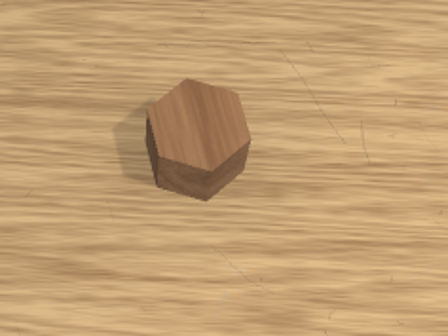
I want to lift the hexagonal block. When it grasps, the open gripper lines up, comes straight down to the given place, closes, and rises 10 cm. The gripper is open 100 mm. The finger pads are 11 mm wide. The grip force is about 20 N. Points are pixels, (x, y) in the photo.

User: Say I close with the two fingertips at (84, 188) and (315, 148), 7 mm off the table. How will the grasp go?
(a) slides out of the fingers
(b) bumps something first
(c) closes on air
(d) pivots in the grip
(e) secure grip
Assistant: e
